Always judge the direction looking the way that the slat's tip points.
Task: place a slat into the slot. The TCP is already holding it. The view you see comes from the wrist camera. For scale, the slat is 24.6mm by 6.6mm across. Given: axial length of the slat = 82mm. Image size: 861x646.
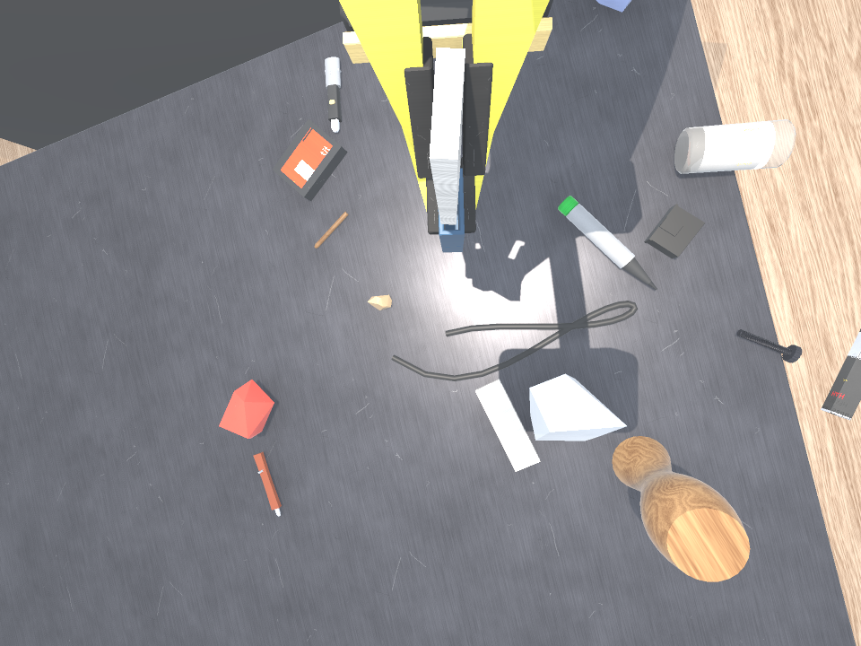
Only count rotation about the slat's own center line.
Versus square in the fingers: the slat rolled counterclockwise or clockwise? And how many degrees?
clockwise, 6 degrees
